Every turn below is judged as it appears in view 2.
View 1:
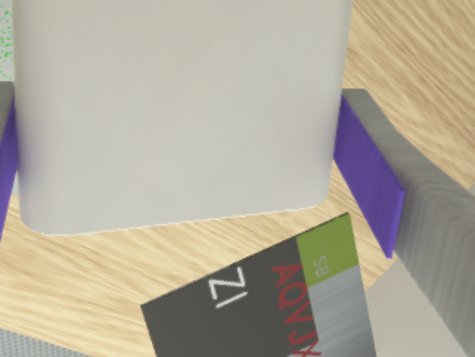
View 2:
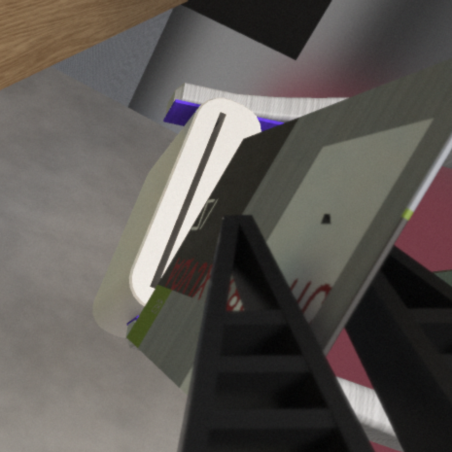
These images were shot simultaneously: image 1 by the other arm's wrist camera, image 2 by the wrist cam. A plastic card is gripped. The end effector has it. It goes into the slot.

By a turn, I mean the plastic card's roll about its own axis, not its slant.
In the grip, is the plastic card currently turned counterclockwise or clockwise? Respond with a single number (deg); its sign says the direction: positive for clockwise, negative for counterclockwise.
30

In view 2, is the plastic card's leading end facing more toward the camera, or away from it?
away
